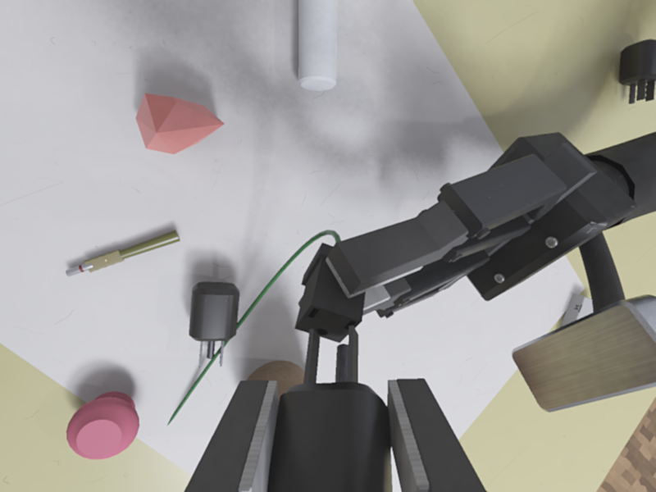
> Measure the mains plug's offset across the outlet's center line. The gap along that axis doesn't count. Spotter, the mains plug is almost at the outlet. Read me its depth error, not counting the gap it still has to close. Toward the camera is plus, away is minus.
+1.5 mm

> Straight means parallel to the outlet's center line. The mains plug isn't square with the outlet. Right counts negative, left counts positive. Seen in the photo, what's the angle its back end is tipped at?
-6°

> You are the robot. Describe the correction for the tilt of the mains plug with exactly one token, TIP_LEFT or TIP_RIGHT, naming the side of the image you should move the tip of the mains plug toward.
TIP_RIGHT

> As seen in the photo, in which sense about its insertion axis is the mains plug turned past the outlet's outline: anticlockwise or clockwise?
anticlockwise

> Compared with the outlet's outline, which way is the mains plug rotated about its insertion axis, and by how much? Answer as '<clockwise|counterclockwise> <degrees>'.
counterclockwise 38

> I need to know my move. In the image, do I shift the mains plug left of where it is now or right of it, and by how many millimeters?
Left of it, 4.7 mm
